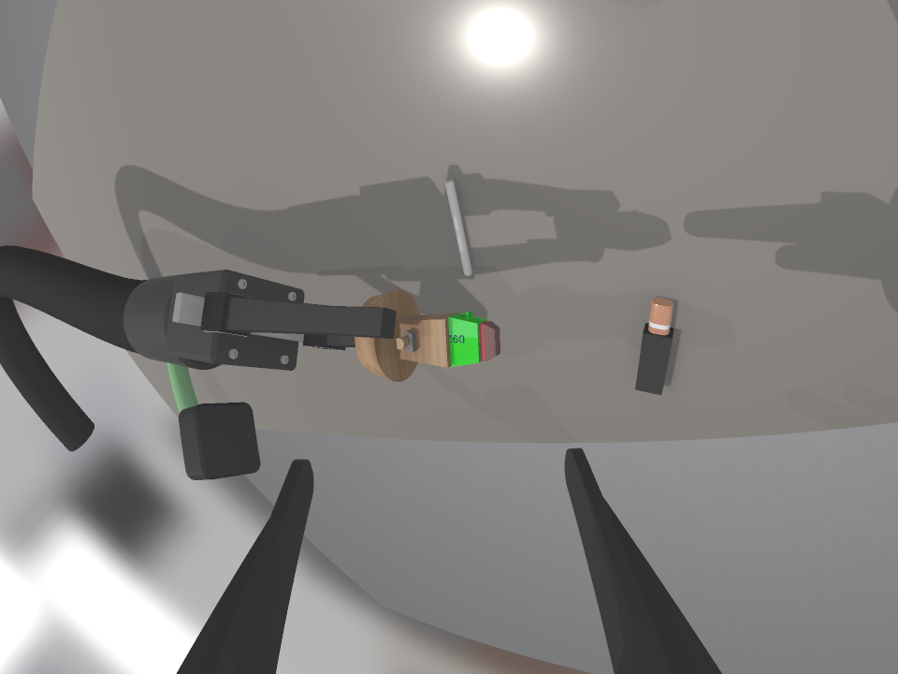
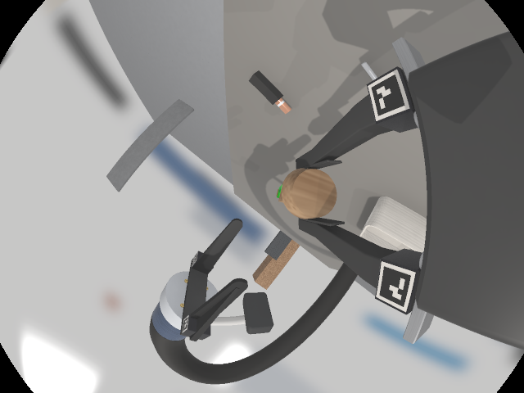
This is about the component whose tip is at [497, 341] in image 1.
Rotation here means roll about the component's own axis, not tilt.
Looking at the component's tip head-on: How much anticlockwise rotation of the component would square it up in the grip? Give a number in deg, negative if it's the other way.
-17.8
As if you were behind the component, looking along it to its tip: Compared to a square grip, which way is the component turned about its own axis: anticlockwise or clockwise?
Clockwise
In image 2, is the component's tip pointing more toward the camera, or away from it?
Away
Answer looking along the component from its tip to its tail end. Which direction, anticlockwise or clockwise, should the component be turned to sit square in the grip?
Clockwise
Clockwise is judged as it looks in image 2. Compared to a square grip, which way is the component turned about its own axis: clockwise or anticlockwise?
Clockwise
